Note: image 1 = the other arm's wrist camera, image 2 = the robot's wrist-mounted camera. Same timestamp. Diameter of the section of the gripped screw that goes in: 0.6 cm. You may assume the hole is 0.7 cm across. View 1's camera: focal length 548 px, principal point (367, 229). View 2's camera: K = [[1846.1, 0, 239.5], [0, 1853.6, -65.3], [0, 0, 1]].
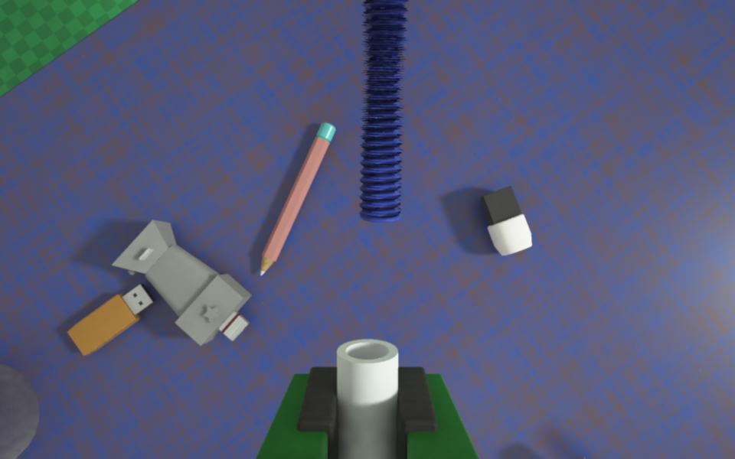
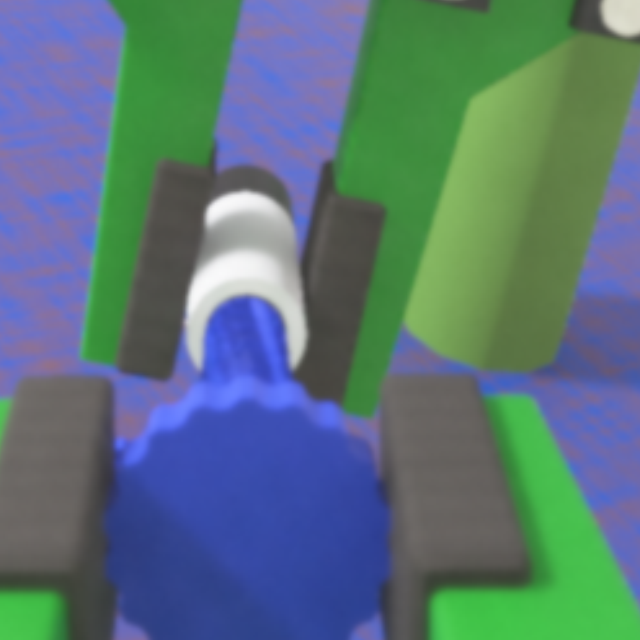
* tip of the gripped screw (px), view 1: (379, 217)
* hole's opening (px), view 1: (367, 350)
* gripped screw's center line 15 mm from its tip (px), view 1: (382, 108)
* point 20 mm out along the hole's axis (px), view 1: (367, 228)
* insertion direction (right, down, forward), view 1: [0.00, 0.98, 0.18]
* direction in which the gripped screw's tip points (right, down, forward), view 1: [-0.02, 0.96, 0.26]
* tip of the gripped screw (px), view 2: (245, 337)
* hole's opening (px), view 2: (246, 334)
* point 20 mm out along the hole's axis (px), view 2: (246, 429)
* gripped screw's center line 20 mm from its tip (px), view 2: (246, 423)
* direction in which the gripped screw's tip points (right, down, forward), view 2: [0.00, -0.04, 1.00]
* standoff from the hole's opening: 23 mm
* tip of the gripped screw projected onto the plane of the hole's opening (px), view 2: (244, 241)
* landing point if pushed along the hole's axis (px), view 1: (379, 371)
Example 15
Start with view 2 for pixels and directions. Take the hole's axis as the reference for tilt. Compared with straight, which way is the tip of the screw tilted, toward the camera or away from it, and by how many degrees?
Away from the camera, 5°
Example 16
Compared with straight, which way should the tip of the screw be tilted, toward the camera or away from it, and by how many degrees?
Toward the camera, 5°
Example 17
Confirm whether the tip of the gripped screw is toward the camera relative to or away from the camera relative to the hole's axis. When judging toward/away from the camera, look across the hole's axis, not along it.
toward
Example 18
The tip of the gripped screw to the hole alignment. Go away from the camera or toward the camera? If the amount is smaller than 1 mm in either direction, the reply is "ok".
away
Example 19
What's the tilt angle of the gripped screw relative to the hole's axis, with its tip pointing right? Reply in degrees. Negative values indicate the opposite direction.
0
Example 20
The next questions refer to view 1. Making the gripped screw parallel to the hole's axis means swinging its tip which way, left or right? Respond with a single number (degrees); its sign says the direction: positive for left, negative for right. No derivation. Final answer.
-1
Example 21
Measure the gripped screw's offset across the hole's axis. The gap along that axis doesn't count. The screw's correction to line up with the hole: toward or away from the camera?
Away
